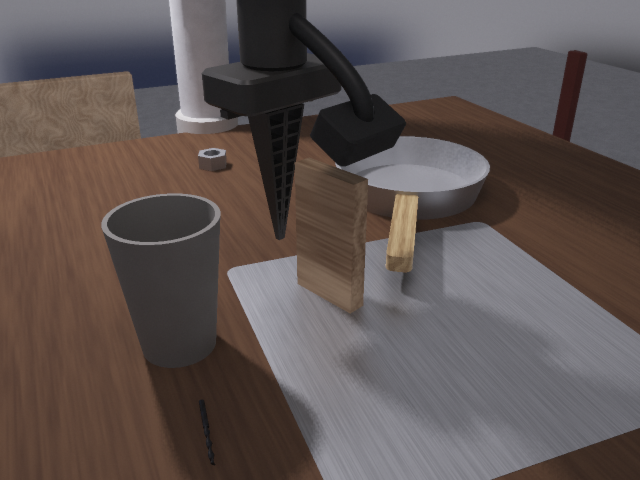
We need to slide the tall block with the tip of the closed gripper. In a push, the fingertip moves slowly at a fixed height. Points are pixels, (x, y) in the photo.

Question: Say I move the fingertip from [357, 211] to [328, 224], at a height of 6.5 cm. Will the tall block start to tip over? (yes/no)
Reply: yes
